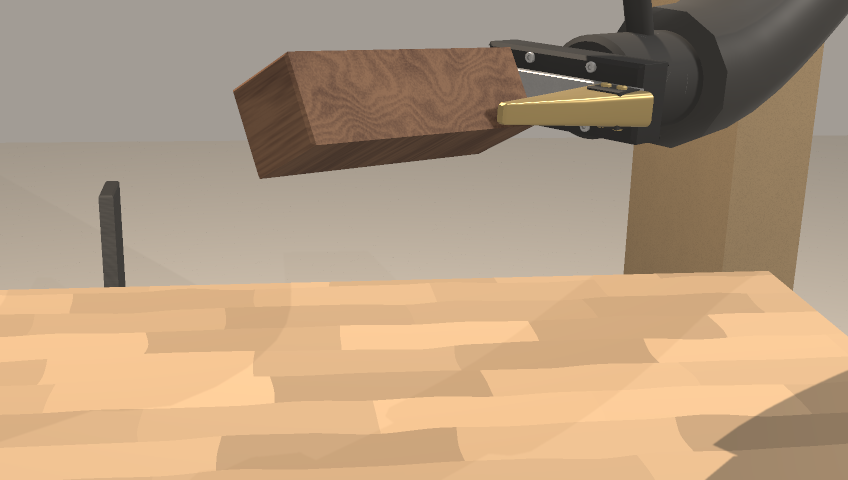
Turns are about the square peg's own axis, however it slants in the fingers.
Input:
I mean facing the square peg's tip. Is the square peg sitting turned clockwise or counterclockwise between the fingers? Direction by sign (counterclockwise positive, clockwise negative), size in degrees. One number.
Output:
31

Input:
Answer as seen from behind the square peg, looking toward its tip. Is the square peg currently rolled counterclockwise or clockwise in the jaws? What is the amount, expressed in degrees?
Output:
clockwise, 31°

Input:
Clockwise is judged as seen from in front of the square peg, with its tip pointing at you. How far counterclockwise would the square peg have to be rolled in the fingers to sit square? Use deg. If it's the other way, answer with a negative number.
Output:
-31
